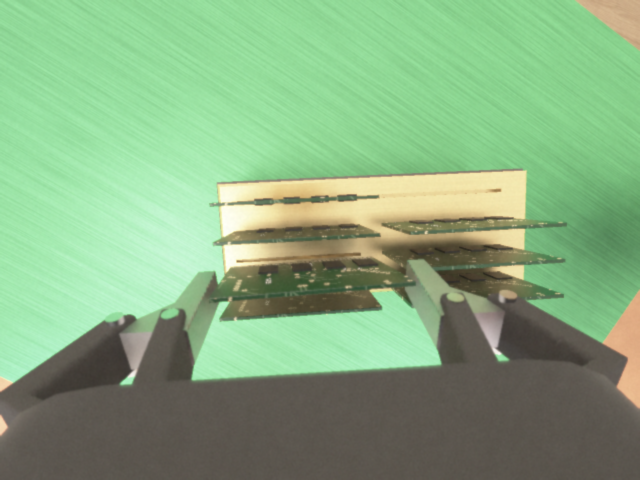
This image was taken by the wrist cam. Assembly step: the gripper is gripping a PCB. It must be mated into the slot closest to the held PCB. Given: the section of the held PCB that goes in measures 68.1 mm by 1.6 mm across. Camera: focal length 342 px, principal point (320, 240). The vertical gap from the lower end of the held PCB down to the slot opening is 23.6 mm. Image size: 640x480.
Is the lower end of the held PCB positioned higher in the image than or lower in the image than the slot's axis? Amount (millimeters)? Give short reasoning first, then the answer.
Leading end at (302, 262), slot at (299, 257)
Gap along the axis ≈ 23.6 mm
Pushed straight in, it lands at (302, 254)
Its miss has a component of 2.7 px up in the image
Scale that way ≈ 1.8 px/mm
Offset = 2.7 / 1.8 = 1.5 mm
Answer: higher, 1.5 mm
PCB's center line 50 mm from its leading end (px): (315, 289)
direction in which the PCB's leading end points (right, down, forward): [-0.13, -0.11, 0.99]
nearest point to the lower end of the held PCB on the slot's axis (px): (299, 266)
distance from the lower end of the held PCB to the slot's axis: 2.2 mm
